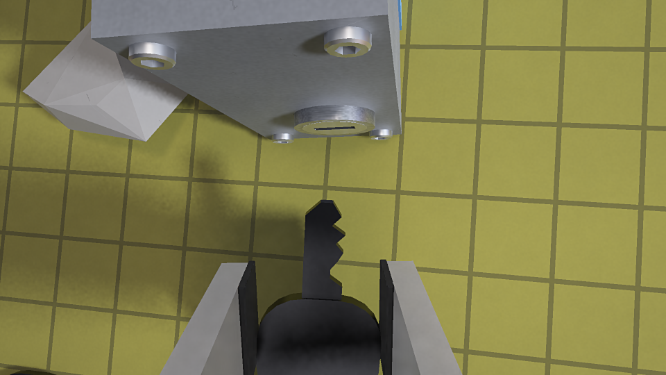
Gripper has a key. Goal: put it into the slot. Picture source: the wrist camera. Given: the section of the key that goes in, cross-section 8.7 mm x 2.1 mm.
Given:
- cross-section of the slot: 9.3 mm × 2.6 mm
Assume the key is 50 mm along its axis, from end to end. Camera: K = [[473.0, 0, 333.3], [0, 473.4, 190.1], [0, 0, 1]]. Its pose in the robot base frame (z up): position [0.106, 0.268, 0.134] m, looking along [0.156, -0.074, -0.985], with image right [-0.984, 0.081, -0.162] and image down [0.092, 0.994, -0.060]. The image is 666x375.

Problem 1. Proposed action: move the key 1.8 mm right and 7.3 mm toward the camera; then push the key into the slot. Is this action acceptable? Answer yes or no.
No. That move goes the wrong way. Swing the key's back end 4 degrees right and 19 degrees toward the camera, pivoting on its leading end. Roll it 10 degrees counterclockwise, as seen from its back end. Move the key 1.8 mm right and 7.3 mm away from the camera. Then slide it straight in.
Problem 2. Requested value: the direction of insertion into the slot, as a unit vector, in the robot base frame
[-0.07, -1.00, 0.00]
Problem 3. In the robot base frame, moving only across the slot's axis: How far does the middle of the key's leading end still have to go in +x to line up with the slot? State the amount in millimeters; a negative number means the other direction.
-0.6
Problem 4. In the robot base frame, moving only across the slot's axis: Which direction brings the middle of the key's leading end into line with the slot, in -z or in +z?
-z
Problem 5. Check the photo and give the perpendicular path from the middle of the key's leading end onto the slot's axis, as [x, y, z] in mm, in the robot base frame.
[-0.6, 0.0, -7.5]
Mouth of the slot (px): [334, 128]
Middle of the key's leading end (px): [327, 201]
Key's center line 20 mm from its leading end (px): [322, 288]
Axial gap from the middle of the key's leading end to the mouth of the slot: 16.9 mm
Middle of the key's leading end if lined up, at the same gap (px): [335, 202]
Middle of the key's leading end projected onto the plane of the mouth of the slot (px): [326, 121]
